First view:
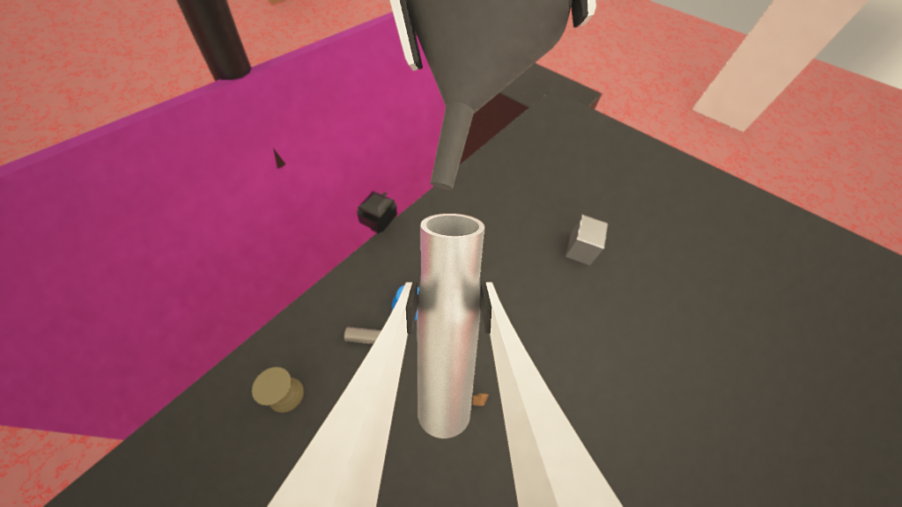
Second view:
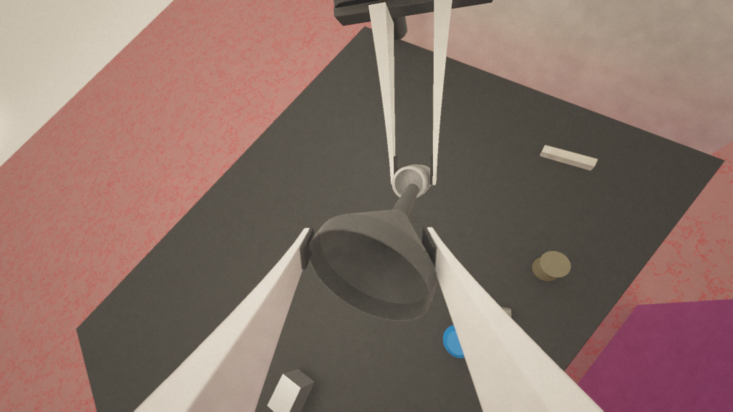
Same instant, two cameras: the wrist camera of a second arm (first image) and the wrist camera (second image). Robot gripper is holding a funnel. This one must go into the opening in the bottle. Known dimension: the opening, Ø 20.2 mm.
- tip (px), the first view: (441, 186)
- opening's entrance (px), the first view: (452, 225)
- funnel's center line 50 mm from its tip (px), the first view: (472, 56)
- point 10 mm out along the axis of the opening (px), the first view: (453, 199)
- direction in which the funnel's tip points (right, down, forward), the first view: [-0.23, 0.97, -0.04]
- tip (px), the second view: (412, 188)
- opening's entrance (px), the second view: (408, 183)
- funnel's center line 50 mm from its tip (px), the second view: (385, 240)
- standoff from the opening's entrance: 14 mm
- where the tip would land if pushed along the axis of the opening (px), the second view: (415, 187)
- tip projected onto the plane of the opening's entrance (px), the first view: (440, 221)
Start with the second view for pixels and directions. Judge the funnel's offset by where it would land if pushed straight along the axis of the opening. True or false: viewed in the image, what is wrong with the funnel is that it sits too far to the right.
True
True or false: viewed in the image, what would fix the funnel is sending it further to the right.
False
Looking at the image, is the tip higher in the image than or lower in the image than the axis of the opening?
lower
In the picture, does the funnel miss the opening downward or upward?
It misses downward in the picture.
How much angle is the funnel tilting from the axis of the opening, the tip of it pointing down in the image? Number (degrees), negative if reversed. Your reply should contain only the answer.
-29
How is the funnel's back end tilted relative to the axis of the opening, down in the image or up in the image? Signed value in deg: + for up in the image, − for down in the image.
-29
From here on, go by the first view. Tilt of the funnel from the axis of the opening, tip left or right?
left
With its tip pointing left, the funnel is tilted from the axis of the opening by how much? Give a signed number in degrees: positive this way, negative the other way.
11
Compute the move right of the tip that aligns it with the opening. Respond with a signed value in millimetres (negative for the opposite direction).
5
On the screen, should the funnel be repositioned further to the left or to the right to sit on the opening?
It should be repositioned further to the right.
